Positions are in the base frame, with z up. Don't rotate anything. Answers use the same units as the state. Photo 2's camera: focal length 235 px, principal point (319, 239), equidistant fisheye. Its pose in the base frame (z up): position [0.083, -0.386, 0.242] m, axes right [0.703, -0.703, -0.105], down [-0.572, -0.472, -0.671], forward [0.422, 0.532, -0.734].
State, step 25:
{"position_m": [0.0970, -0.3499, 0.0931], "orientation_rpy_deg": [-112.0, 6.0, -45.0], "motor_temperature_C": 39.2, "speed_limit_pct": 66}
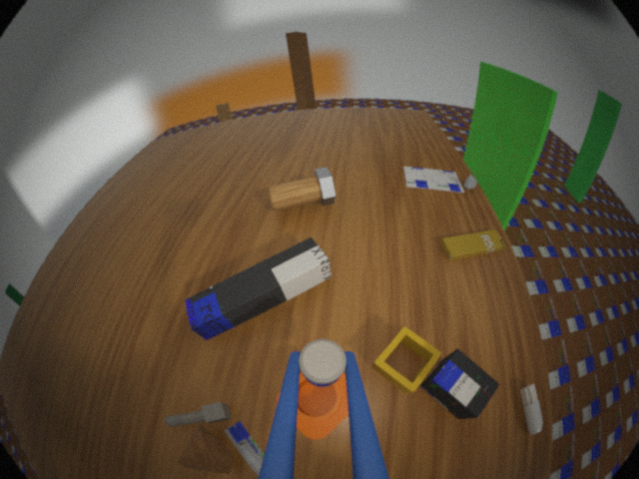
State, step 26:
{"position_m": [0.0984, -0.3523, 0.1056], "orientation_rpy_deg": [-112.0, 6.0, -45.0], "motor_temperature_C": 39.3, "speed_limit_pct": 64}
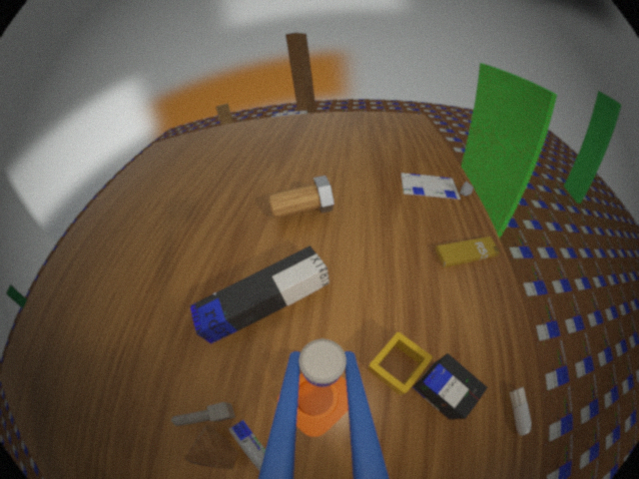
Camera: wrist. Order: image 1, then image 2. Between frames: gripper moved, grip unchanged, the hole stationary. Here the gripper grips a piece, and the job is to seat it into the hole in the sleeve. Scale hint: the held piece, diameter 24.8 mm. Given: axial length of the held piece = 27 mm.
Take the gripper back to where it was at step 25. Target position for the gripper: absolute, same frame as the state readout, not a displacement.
[0.0970, -0.3499, 0.0931]

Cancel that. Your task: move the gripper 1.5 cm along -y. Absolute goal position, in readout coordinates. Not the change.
[0.0984, -0.3673, 0.1056]

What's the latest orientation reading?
[-112.0, 6.0, -45.0]
